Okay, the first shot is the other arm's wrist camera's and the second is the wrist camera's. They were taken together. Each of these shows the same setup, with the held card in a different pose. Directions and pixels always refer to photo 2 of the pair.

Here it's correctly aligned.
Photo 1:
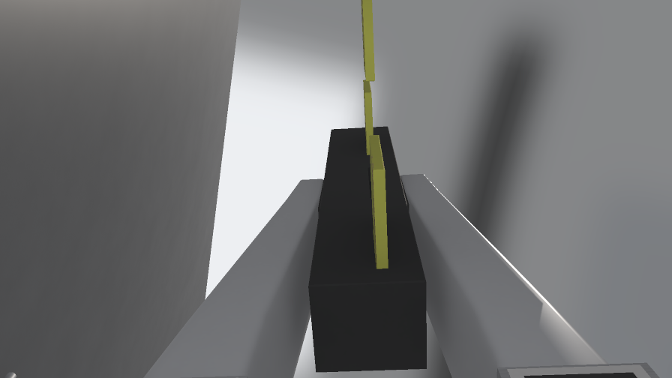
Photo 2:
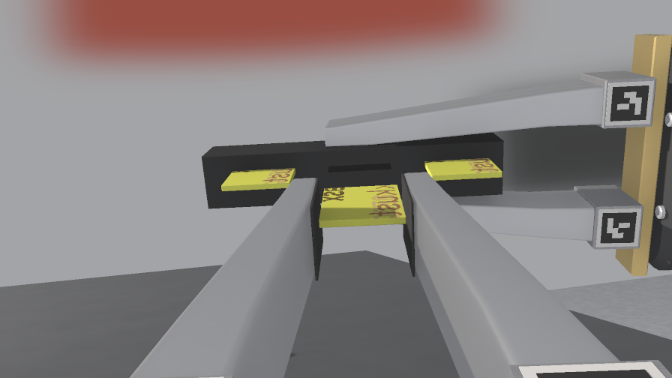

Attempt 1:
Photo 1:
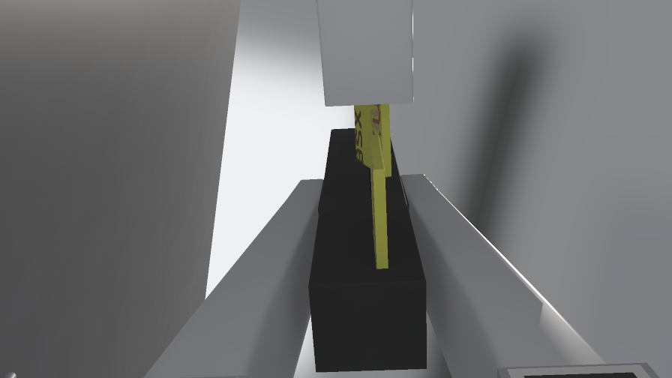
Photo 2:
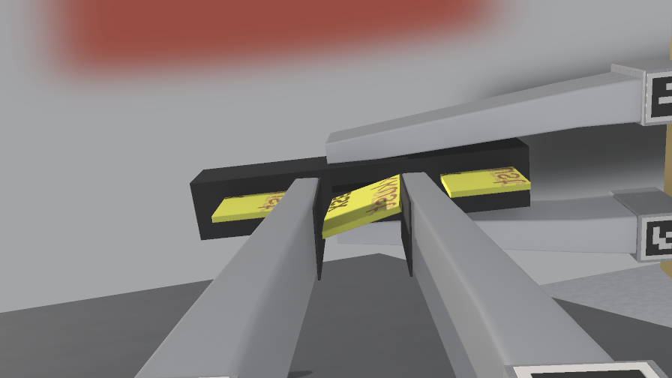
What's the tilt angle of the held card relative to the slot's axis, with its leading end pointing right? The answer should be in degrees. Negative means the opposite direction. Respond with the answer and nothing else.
5

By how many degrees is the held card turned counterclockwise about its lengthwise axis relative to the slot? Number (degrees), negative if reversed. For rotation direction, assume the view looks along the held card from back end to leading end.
16

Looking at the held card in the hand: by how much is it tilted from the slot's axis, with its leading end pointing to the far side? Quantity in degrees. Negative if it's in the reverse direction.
0

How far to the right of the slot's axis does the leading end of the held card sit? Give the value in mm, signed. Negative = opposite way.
0.0

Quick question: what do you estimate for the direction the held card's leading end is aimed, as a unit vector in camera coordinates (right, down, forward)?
[0.12, -0.29, 0.95]
